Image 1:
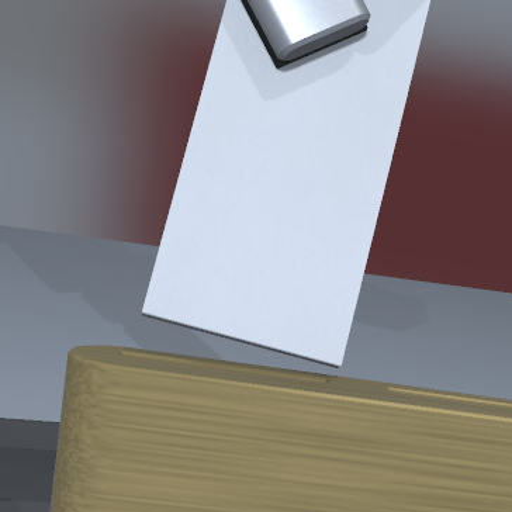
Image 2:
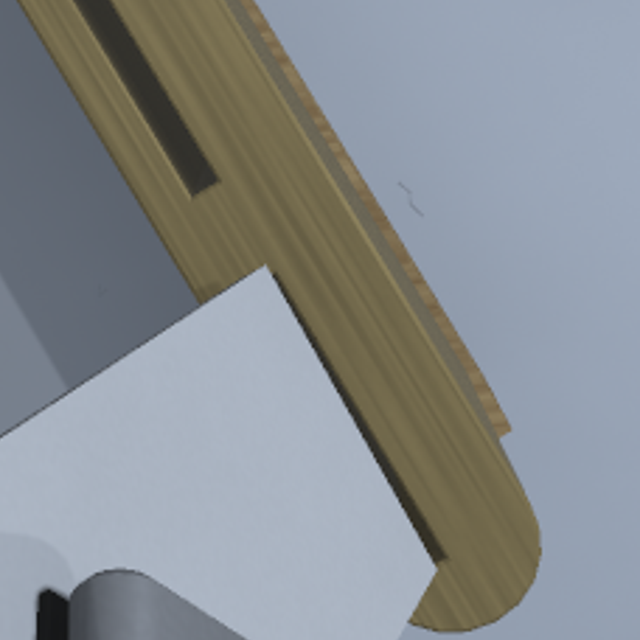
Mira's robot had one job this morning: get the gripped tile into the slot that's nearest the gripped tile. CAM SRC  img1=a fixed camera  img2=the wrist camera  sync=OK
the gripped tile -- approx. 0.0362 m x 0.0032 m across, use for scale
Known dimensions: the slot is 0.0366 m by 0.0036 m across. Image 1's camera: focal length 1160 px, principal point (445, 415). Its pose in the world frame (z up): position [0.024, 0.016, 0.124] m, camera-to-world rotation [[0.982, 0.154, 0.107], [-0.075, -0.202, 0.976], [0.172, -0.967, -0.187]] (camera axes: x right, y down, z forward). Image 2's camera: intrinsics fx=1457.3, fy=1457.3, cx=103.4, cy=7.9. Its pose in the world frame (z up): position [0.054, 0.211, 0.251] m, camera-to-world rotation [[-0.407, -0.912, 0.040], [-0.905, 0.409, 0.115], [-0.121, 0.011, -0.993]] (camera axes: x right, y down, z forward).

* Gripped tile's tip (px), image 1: (242, 341)
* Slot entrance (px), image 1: (226, 367)
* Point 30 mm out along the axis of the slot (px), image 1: (249, 200)
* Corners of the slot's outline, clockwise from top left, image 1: (122, 351), (325, 379), (327, 382), (120, 354)
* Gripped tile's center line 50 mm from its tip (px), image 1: (308, 84)
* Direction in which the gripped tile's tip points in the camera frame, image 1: [-0.22, 0.96, -0.14]
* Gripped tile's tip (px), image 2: (337, 419)
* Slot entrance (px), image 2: (346, 423)
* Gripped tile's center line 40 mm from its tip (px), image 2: (198, 570)
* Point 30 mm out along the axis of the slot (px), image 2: (360, 520)
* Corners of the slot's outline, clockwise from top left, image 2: (246, 290), (274, 274), (446, 559), (418, 575)
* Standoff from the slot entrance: 5.0 mm
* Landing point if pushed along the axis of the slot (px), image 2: (336, 406)
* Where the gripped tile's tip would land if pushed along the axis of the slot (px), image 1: (238, 368)

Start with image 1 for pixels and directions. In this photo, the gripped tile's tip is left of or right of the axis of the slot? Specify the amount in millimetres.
Right, 2.2 mm

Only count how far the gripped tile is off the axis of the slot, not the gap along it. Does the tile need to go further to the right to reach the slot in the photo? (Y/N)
N

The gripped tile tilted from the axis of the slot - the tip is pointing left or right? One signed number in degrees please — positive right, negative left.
-6.3

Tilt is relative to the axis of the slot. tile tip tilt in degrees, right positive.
-6.3

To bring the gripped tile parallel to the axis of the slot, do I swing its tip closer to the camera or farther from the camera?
Farther

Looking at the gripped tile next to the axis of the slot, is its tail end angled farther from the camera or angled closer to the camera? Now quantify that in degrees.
Farther, 18.2°

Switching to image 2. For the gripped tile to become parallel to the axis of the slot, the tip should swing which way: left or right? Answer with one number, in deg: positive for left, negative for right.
+19.2
